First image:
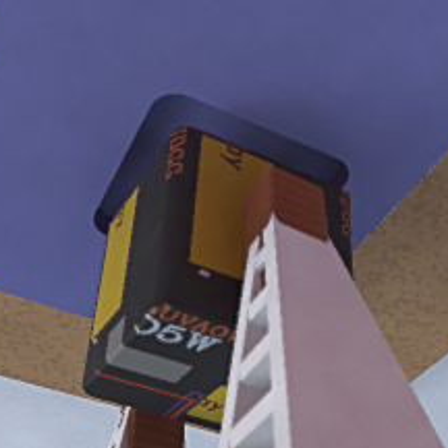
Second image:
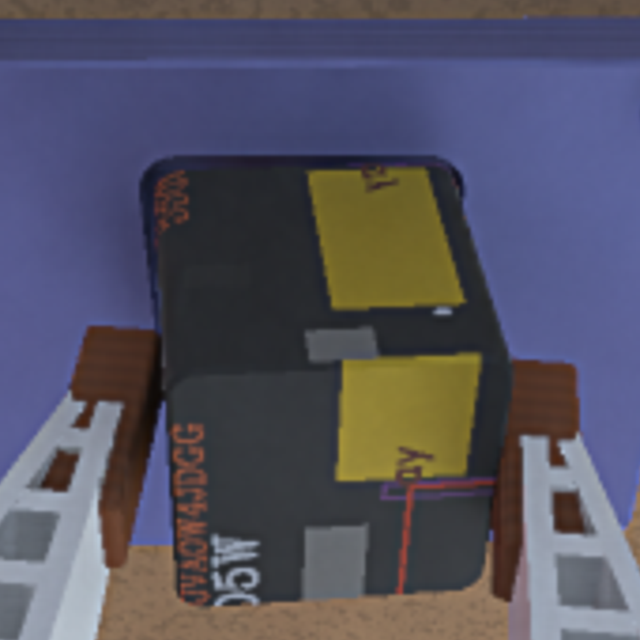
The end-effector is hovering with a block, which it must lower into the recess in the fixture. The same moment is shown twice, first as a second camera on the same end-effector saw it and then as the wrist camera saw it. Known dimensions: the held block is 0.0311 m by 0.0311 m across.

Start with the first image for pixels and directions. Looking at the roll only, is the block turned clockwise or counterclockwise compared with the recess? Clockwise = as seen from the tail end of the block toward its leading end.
clockwise
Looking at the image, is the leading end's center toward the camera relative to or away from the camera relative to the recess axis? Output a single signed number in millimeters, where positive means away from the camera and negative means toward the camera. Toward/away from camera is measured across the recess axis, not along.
1
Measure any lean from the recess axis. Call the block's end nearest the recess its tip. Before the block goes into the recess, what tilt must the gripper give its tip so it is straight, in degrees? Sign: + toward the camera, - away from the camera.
-6°
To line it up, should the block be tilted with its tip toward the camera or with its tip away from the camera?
Tilt it 6° with its tip away from the camera.
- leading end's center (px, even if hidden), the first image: (225, 212)
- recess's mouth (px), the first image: (216, 200)
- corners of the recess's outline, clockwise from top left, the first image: (161, 84), (359, 167), (258, 287), (86, 229)
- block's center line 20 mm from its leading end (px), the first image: (217, 313)
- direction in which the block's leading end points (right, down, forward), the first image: [0.06, -0.85, 0.52]
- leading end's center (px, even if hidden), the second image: (303, 287)
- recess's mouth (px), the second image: (304, 287)
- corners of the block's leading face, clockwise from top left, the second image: (158, 172), (450, 163), (427, 386), (171, 398)
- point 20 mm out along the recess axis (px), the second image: (302, 411)
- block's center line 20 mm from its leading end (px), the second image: (323, 408)
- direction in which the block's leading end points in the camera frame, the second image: [-0.12, -0.70, 0.71]
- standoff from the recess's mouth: 2 mm
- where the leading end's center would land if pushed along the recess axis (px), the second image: (303, 275)
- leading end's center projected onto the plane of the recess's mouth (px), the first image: (225, 203)
